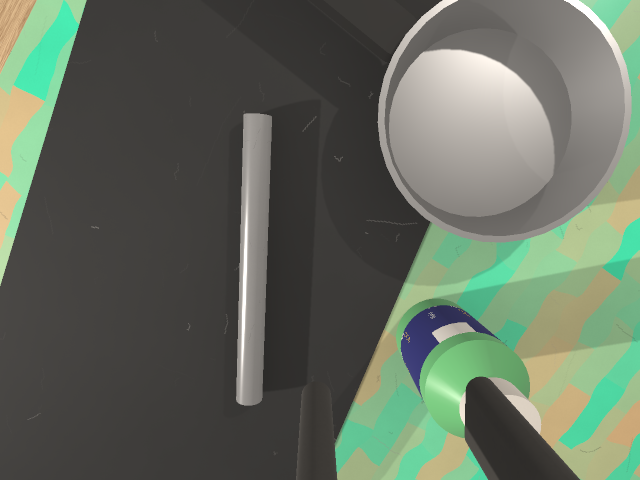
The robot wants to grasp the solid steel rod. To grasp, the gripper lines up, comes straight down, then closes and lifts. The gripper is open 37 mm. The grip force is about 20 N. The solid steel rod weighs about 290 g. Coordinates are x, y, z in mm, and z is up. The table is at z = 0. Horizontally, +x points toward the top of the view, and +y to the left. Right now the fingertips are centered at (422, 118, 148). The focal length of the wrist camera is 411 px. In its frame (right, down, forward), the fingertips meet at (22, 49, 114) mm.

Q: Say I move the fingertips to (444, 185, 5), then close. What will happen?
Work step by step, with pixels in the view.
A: Open fingertips: (213, 253) and (273, 252)
Their height above the table: 5 mm
Way in: clear.
The fingers overlap it by 11 mm from their tips.
Width at the pads: 16 mm
Once gripped, the pads press on it head-on.
Weight: about 290 g
Center of mass: (253, 263), 6 mm horizontally from the middle of where it's gripped
The pads can hold that.
Answer: It's held firmly, and lifts cleanly.
